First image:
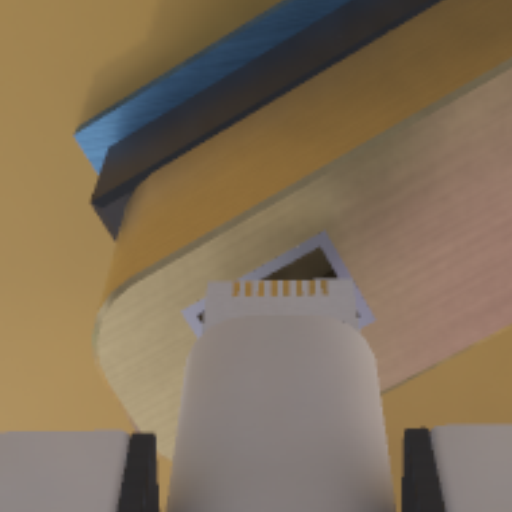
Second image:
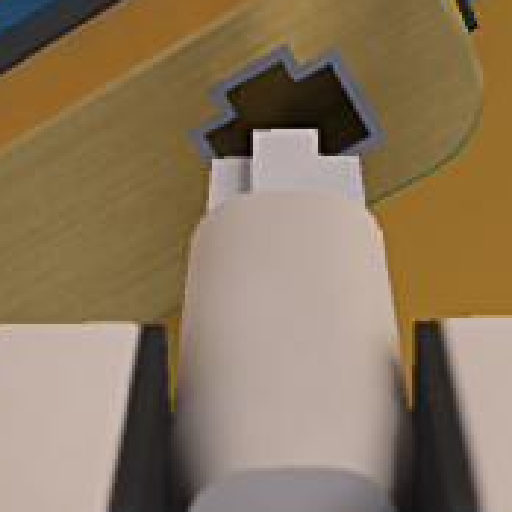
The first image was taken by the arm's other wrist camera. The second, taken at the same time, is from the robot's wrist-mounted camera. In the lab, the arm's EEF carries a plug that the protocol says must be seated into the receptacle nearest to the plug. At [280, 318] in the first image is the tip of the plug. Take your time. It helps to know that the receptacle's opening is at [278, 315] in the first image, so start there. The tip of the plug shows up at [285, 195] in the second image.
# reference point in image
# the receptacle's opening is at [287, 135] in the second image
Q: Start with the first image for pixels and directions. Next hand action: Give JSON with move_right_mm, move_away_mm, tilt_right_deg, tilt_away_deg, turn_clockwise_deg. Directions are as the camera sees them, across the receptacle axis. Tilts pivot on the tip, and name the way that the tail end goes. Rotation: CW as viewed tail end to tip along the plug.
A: {"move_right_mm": -0.2, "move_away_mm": 2.5, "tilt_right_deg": 0, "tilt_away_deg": 0, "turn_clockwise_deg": -29}
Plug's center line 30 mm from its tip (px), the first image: [280, 483]
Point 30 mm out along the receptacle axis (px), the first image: [280, 469]
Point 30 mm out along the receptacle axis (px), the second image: [288, 276]
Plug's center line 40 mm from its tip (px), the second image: [290, 436]
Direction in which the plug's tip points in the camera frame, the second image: [0.03, -0.52, 0.86]
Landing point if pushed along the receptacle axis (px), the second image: [285, 164]
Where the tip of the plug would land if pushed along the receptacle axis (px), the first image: [280, 287]
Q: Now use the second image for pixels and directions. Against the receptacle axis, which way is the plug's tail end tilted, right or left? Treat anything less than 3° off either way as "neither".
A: neither
